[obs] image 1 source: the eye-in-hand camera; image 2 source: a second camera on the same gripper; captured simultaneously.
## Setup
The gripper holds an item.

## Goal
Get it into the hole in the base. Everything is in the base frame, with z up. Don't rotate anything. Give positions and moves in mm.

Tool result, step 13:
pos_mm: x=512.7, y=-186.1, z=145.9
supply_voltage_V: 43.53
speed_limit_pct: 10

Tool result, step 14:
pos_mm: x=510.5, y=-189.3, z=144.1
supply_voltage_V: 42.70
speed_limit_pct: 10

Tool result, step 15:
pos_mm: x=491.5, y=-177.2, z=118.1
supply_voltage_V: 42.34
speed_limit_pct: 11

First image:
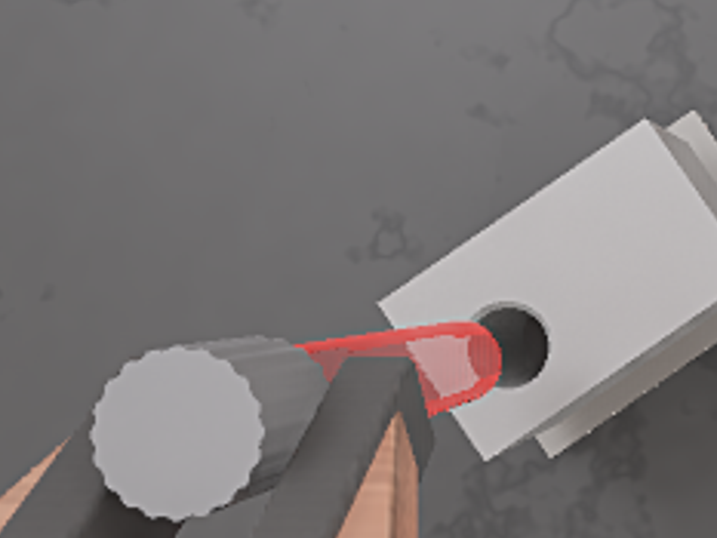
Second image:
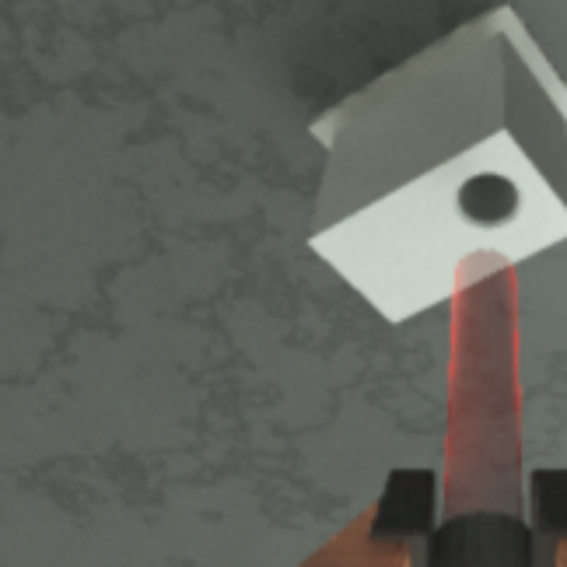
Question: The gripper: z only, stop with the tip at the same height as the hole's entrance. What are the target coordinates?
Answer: x=491.5, y=-177.2, z=96.4

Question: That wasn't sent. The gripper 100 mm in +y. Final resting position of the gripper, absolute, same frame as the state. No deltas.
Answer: x=491.5, y=-77.2, z=118.1

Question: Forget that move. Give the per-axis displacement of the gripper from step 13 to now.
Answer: x=-21.2, y=8.9, z=-27.8
